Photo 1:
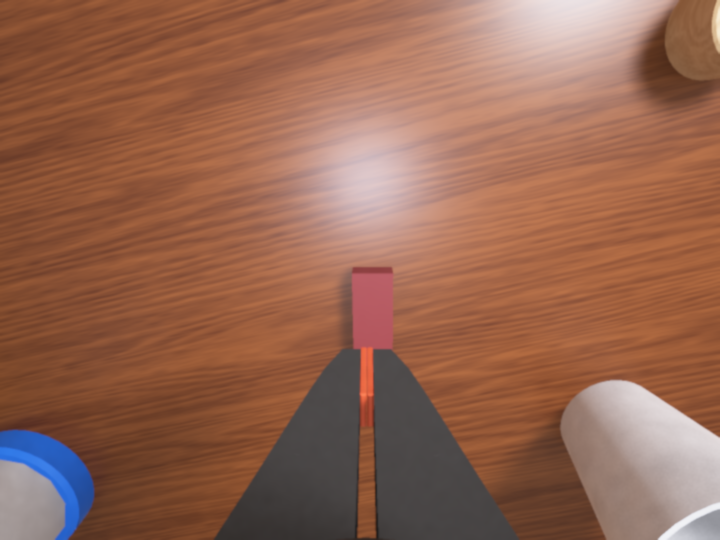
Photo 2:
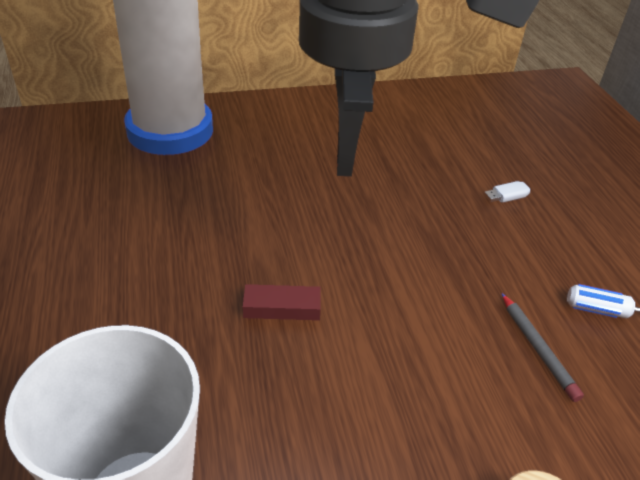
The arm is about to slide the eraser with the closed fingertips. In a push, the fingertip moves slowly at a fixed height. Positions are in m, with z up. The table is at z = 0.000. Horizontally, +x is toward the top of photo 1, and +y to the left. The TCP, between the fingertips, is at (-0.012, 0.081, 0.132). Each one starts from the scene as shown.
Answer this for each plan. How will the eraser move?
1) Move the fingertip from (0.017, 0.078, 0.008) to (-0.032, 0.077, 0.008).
It slides along with almost no turn.
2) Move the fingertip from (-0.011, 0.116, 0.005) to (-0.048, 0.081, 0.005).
It slides, and turns clockwise by about 20° (seen from above).
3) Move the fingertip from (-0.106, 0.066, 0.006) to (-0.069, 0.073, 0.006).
It slides along with almost no turn.
